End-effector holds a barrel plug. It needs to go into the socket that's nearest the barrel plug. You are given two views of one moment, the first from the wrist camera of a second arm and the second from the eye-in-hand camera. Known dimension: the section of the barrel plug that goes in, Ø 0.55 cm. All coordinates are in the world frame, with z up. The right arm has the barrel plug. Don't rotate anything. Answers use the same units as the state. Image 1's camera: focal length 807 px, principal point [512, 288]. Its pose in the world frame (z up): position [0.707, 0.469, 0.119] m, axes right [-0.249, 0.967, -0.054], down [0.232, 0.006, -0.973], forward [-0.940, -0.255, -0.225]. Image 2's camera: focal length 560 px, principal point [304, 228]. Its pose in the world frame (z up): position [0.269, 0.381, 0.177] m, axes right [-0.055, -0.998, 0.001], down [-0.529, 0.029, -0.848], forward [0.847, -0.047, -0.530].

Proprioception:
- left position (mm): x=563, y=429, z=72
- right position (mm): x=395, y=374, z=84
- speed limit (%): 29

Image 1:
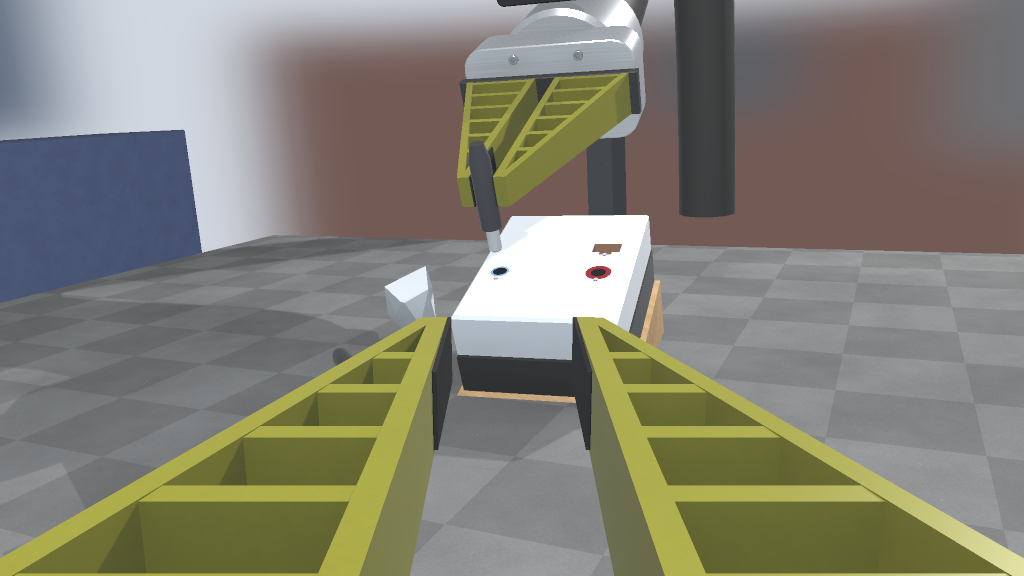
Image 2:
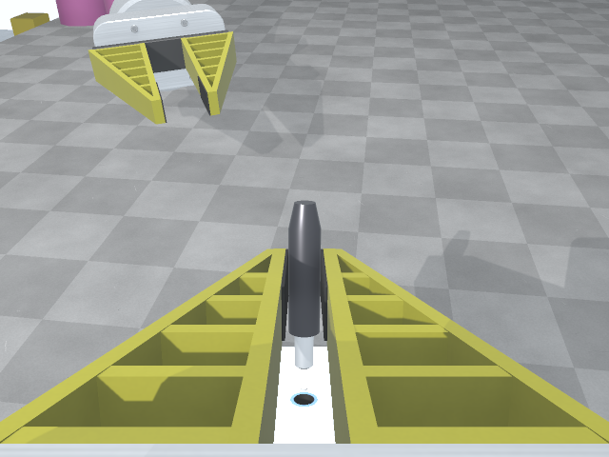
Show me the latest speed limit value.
29%
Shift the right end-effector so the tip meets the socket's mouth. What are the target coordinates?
x=392, y=374, z=74
